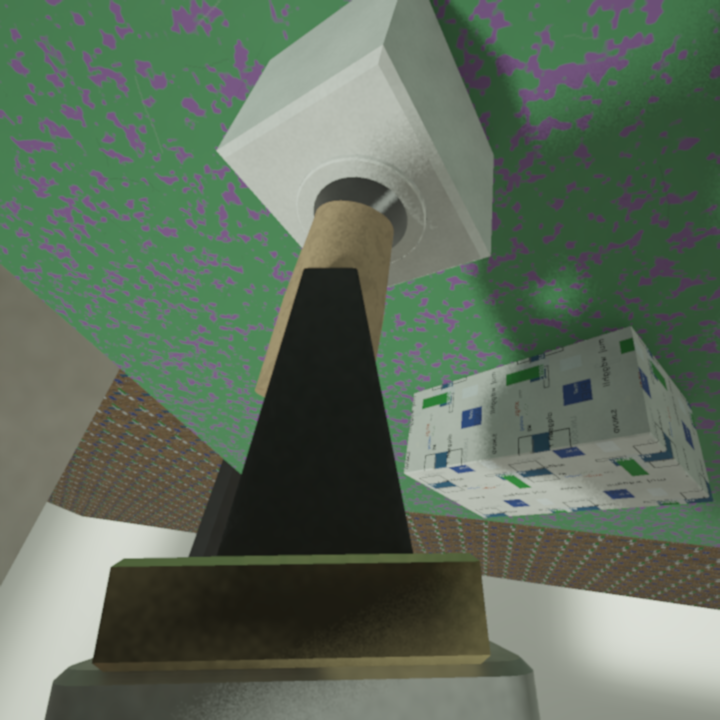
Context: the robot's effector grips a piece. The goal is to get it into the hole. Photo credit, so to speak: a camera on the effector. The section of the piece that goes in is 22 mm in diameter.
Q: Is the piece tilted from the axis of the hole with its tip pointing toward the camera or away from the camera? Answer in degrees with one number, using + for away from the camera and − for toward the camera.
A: -18
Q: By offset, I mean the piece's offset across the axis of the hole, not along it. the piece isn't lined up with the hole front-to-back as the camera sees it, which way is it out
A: forward, toward the camera
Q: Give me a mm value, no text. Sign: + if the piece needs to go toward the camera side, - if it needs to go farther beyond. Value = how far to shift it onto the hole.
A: -1.6
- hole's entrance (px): [360, 219]
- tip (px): [354, 225]
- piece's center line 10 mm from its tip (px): [344, 264]
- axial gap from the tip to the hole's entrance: 0.0045 m
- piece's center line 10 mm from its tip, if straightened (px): [345, 256]
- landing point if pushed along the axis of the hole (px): [357, 212]
